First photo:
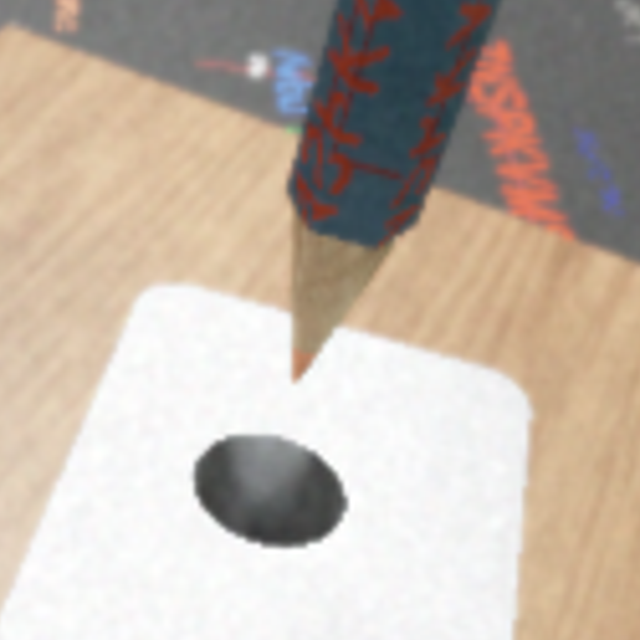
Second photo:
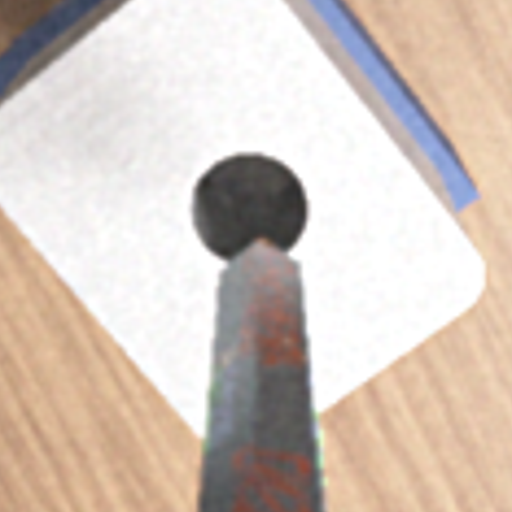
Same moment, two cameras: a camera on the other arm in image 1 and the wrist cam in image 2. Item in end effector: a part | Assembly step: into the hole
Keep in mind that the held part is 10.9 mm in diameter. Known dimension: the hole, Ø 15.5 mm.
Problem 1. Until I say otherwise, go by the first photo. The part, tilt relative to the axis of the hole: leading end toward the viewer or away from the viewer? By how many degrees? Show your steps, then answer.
If it were straight, the part would be seen about 50° from end-on
It's seen about 50° from end-on
Its tail end leans 50 - 50 = 0°
=> 0°
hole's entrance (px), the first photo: (269, 488)
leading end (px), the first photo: (294, 380)
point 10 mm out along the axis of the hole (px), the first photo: (293, 414)
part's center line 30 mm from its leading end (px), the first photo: (392, 77)
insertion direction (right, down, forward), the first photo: [-0.12, 0.66, 0.74]
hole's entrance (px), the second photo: (250, 210)
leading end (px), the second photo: (262, 243)
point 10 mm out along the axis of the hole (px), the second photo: (249, 231)
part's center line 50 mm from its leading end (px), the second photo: (263, 391)
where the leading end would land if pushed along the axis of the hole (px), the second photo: (262, 216)
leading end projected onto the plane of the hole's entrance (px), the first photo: (264, 474)
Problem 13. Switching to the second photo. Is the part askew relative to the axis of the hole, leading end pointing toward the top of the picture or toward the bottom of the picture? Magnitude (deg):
0°
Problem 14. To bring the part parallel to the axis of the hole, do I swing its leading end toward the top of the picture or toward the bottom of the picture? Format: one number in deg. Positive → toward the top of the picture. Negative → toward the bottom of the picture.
0
